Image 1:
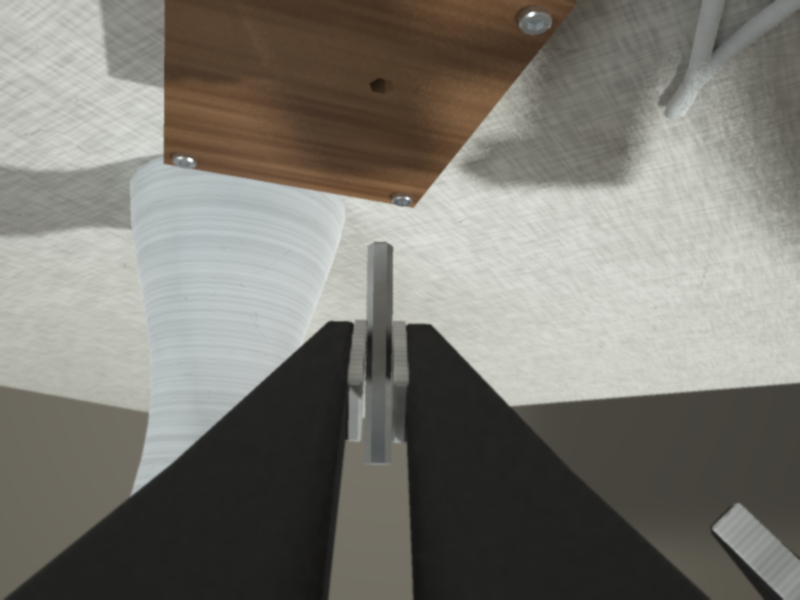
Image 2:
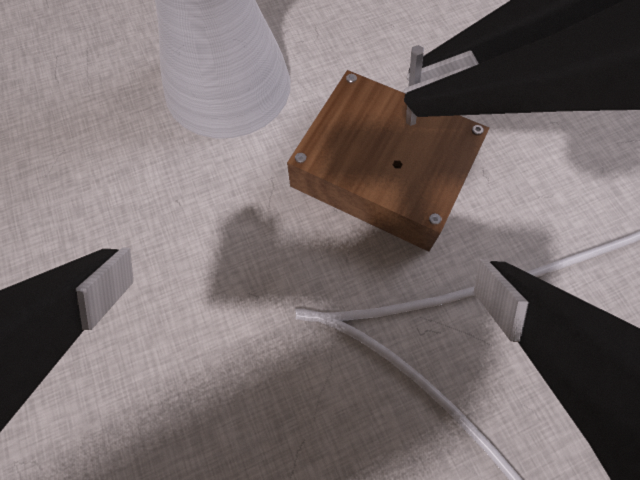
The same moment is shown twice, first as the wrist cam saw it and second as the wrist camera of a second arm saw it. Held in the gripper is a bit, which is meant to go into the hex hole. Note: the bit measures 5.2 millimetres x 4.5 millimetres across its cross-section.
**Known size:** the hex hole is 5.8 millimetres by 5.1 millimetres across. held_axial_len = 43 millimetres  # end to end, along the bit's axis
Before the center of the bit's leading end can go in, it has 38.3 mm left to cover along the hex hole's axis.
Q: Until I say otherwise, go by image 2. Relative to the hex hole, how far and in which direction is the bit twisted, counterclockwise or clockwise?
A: It's twisted 17° counterclockwise.
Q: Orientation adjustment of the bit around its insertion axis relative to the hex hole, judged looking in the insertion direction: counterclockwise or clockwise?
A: clockwise
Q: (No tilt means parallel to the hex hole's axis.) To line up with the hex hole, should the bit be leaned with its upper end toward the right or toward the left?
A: Its upper end should be leaned toward the right.
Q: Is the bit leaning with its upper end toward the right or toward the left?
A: Its upper end is leaning toward the left.
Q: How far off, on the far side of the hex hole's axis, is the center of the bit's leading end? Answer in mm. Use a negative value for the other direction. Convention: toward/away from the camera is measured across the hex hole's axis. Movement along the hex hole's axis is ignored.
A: -0.9
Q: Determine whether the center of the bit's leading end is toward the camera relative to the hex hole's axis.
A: yes
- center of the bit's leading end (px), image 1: (380, 244)
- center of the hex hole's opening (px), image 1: (381, 86)
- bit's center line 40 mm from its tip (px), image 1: (377, 446)
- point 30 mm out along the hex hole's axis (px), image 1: (377, 208)
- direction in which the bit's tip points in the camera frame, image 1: [0.01, -0.98, 0.21]
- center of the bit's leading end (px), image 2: (411, 121)
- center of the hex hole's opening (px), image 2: (397, 164)
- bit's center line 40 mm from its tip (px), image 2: (417, 56)
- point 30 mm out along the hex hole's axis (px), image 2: (407, 130)
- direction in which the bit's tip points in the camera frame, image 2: [0.13, 0.38, 0.92]
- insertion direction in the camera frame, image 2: [0.00, 0.38, 0.92]
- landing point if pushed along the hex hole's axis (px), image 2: (398, 166)
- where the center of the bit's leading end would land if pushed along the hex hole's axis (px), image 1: (386, 85)
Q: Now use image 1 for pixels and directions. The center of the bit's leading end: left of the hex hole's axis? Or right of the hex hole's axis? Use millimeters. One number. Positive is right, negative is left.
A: 0.9
